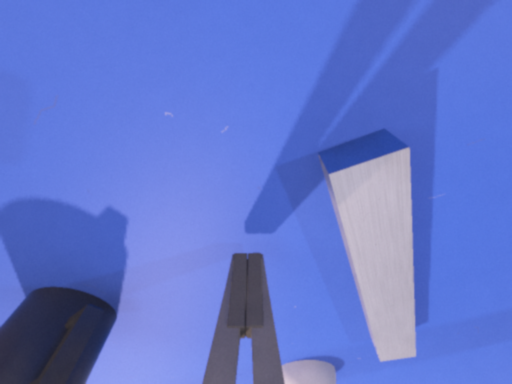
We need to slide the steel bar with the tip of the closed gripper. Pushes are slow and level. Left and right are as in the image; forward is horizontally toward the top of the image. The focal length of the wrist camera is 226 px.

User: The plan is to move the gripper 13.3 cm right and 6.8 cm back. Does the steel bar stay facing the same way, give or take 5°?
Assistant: No.
